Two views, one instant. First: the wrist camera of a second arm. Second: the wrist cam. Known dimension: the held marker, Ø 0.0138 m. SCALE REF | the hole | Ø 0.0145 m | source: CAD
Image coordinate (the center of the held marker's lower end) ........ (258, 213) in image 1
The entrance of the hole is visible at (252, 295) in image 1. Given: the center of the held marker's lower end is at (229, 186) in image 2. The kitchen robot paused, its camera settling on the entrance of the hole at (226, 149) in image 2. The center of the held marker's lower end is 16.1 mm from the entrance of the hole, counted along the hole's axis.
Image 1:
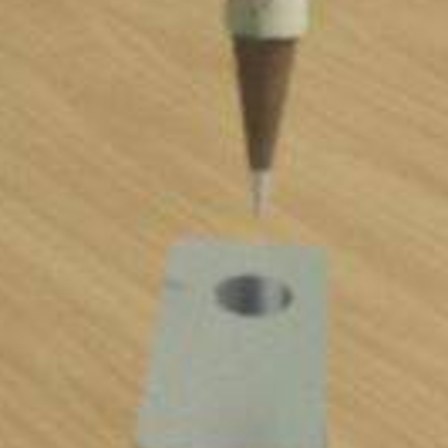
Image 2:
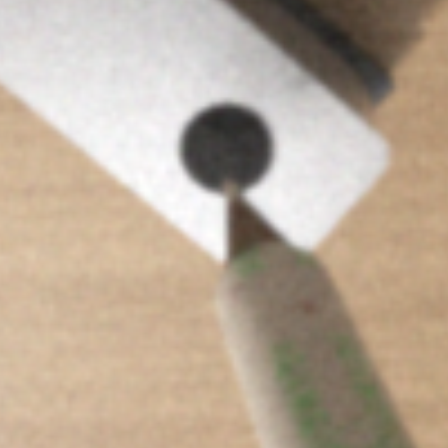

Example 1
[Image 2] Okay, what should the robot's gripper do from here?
Tilt the held marker's rear end 10° left and 6° towards the camera, pivoting on its leading end. Shift the held marker 0.6 mm left and 0.8 mm towards the camera. Then slide it straight in.
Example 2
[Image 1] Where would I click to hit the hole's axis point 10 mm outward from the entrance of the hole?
(255, 246)
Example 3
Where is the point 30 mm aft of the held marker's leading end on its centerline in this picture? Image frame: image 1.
(264, 45)
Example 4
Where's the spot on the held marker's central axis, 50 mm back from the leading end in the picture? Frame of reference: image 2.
(306, 371)
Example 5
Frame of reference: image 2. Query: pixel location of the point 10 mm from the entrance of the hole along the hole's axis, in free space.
(225, 168)
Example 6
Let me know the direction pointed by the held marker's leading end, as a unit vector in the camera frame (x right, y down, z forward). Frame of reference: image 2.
[-0.17, -0.50, 0.85]
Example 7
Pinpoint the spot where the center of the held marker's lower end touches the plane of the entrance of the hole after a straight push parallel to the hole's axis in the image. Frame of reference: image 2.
(230, 154)
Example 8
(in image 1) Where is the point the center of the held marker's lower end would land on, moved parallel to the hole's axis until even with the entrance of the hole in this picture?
(253, 292)
